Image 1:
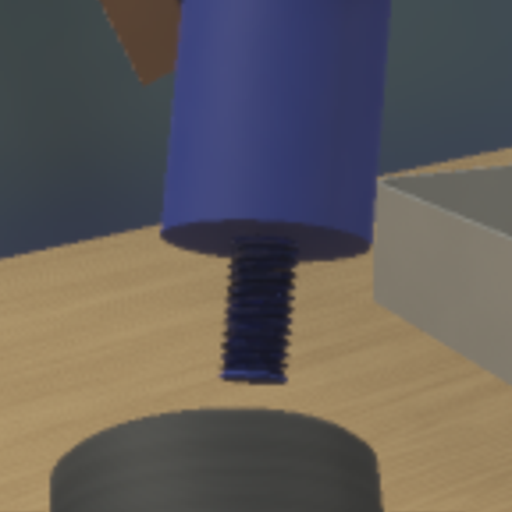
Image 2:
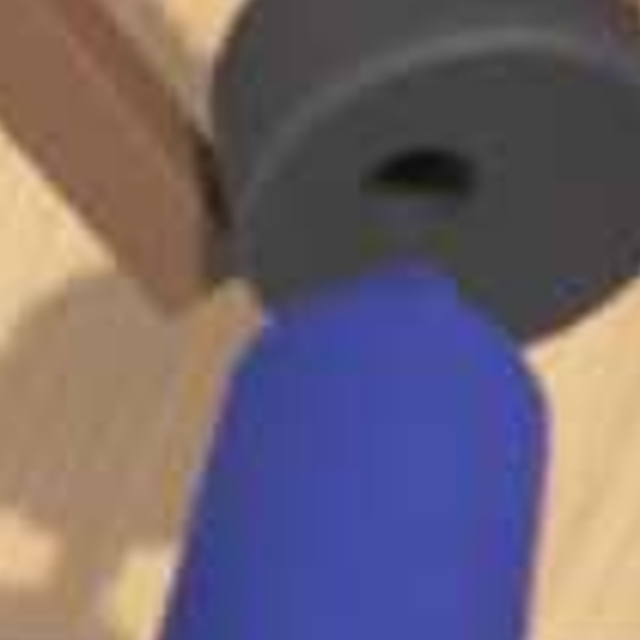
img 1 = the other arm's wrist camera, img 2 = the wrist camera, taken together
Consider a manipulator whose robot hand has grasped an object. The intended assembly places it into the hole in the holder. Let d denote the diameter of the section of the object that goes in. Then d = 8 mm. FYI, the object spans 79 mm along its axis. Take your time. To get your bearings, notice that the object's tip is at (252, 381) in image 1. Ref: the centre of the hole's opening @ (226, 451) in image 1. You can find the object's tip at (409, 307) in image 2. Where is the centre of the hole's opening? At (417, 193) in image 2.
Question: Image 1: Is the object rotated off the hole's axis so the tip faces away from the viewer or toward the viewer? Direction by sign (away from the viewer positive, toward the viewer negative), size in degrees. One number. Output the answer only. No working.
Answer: 19

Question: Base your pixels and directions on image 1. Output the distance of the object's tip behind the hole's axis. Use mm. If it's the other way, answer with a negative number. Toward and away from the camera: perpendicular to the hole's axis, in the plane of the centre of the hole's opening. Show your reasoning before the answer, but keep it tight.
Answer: Image 1: tip at (252, 381), hole at (226, 451)
Image 2: tip at (409, 307), hole at (417, 193)
Let g be the gap along the axis, d the offset away from image 1's camera, and s the offset to the right in image 1
s ≈ 3.4 mm
In image 1 it looks 7.7 mm out along the axis: 0.93 g - 0.38 d = 7.7
In image 2 it looks 8.2 mm out along the axis: 0.7 g + 0.69 d + 0.18 s = 8.2
Solving: g = 9.0 mm, d = 1.8 mm
Final answer: 1.8

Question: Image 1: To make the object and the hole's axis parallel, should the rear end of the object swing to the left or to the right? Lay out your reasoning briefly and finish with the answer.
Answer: Tip at (252, 381)
30 mm back along its center line: (275, 117)
If it were straight, that would be at (236, 155)
The difference has a component of 39.6 px to the right
At about 8.79 px/mm, that's 39.6 / 8.79 = 4.5 mm
Its rear end leans asin(4.5 / 30) = 9° that way, so its tip points to the left
Final answer: Left
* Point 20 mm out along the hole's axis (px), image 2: (467, 379)
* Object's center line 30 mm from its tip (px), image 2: (360, 548)
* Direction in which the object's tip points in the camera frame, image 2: [0.24, -0.62, 0.74]
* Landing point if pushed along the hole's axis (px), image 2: (388, 226)
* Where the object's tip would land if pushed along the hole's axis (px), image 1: (258, 455)

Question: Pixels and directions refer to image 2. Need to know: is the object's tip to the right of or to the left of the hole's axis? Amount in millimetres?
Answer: Left, 2.8 mm
